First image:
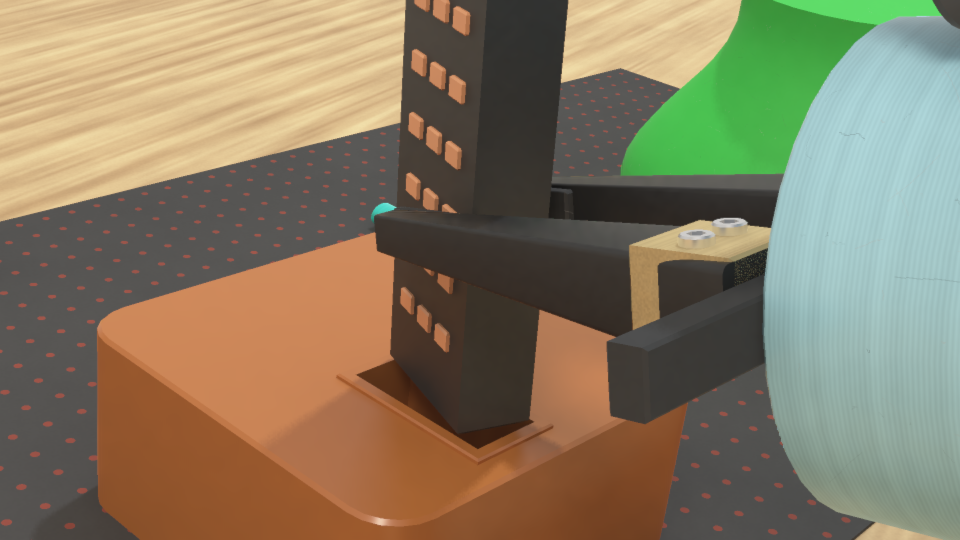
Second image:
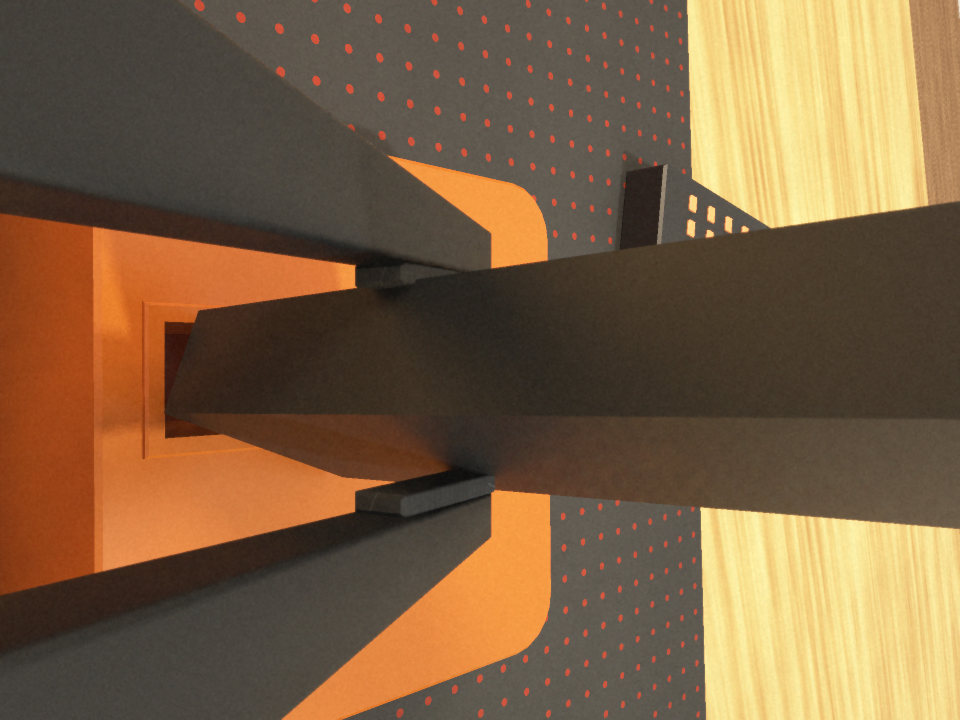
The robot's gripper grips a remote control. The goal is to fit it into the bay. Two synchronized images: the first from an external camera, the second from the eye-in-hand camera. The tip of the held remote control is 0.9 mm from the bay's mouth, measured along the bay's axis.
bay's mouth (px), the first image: (443, 397)
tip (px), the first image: (456, 389)
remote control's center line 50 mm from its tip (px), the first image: (472, 152)
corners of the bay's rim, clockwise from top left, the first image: (355, 374), (413, 352), (534, 421), (477, 449)
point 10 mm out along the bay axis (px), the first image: (448, 353)
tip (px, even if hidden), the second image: (272, 399)
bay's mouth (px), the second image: (270, 378)
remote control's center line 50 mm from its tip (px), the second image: (530, 397)
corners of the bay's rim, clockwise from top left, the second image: (164, 321), (358, 328), (359, 425), (164, 438)
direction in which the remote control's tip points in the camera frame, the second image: [-0.75, 0.04, 0.66]
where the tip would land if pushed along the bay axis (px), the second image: (269, 399)
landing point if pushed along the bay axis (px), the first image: (456, 393)
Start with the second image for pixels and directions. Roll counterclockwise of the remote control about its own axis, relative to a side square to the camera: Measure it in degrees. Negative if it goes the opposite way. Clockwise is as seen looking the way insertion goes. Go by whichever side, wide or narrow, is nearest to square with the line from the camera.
-20
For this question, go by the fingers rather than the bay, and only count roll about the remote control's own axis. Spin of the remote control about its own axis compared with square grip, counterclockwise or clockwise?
clockwise
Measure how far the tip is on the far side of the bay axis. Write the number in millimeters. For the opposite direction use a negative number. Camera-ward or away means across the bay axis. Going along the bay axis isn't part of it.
-0.2
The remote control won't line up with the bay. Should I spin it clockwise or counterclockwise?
Spin it 21° counterclockwise.
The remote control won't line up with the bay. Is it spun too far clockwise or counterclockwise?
It's spun 21° too far clockwise.
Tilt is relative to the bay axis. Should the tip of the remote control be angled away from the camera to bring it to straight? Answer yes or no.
yes
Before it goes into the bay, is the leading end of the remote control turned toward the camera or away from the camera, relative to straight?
toward
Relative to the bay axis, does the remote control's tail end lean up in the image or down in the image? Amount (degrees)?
up, 2°
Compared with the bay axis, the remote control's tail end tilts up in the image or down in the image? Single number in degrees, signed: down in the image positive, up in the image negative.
-2
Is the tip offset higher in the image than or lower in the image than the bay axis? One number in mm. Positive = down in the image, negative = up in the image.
3.3
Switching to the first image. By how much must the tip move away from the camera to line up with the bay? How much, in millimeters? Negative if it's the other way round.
-2.3
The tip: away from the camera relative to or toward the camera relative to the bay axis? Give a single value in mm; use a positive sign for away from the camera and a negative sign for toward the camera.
2.3
